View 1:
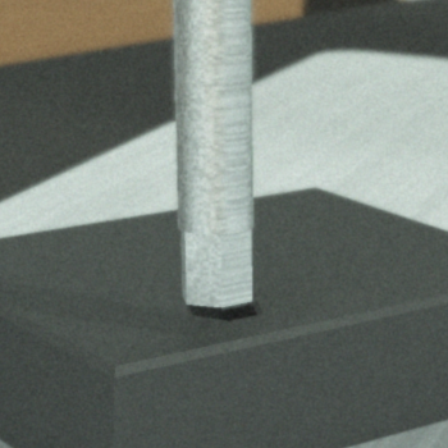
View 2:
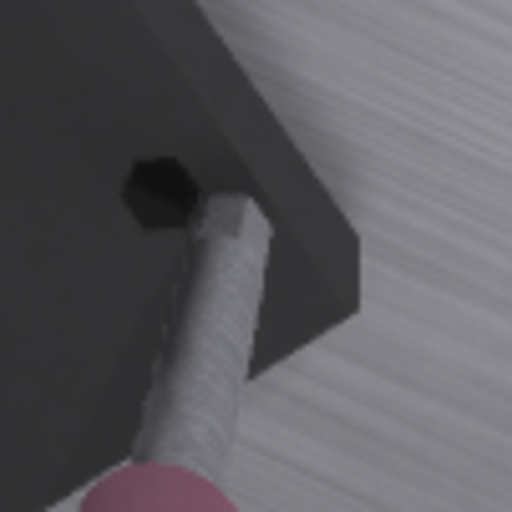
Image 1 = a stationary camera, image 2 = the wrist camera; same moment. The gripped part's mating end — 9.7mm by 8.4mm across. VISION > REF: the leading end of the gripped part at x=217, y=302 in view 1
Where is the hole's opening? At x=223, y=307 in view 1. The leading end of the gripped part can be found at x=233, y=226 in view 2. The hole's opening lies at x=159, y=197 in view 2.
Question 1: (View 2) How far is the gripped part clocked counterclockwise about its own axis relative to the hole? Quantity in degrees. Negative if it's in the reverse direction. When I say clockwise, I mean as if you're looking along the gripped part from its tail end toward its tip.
1
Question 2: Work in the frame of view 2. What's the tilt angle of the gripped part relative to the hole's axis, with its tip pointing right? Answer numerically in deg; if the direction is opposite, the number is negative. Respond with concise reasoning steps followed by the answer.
Tip at x=233, y=226
30 mm back along its center line: x=197, y=386
If it were straight, that would be at x=215, y=374
The difference has a component of 15.8 px left
At about 9.49 px/mm, that's 15.8 / 9.49 = 1.7 mm
Its tail end leans asin(1.7 / 30) = 3° that way, so its tip points right
Answer: 3
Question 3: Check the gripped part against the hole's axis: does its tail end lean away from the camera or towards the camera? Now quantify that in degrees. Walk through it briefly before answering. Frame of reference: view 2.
If it were straight, the gripped part would be seen about 29° from end-on
It's seen about 32° from end-on
Its tail end leans 32 - 29 = 3° away from the camera, so its tip points towards the camera
Answer: away, 3°
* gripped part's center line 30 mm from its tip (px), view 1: x=213, y=70
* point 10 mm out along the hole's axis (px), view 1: x=225, y=236
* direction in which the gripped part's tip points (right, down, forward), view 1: [0.02, 0.98, 0.22]
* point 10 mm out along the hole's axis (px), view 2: x=151, y=239
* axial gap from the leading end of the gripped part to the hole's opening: 3.7 mm
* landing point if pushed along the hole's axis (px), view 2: x=235, y=210
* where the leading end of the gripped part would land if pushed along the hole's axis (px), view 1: x=216, y=330
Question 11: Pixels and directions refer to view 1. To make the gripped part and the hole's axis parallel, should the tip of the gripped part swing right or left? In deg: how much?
left, 3°
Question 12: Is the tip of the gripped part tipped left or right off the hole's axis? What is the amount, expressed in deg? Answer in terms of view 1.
right, 3°
